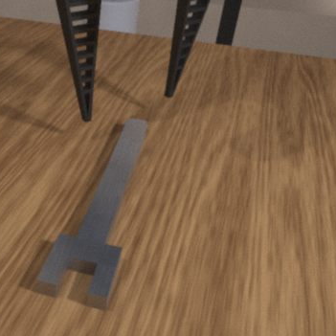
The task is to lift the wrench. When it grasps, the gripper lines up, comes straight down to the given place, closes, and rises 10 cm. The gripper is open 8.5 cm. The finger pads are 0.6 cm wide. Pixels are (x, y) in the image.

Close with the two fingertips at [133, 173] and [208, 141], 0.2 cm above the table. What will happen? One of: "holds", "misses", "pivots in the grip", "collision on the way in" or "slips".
collision on the way in
